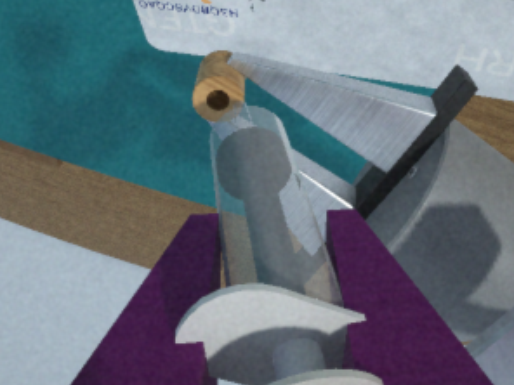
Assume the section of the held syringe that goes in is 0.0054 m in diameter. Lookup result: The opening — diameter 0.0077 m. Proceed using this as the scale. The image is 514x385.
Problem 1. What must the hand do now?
Tilt the held syringe's rear end 7° left, pivoting on its leading end. Move the held syringe 7.4 mm left. Then guide it straight in.
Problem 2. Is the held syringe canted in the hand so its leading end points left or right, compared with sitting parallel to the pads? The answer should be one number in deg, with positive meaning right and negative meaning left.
-8
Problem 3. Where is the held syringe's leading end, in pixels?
[240, 106]
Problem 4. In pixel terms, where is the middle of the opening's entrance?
[218, 100]
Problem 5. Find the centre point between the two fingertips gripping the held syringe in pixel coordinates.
[273, 222]
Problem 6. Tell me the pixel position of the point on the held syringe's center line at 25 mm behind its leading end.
[249, 146]
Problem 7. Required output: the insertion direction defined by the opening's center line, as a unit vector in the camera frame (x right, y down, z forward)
[0.02, -0.47, 0.88]
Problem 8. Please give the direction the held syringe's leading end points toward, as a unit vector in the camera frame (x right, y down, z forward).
[-0.12, -0.46, 0.88]
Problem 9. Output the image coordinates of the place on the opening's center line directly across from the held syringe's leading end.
[217, 105]
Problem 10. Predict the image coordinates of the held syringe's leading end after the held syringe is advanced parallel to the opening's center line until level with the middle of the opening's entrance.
[240, 101]
